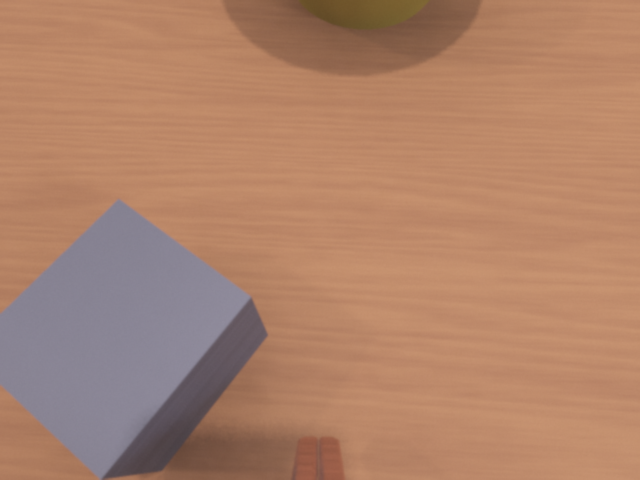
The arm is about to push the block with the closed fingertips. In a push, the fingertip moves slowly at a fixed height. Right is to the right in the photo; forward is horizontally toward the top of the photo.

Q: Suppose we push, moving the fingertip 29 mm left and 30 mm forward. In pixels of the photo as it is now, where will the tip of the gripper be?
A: (192, 305)

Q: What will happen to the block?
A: It slides, and turns counterclockwise by about 30° (seen from above).
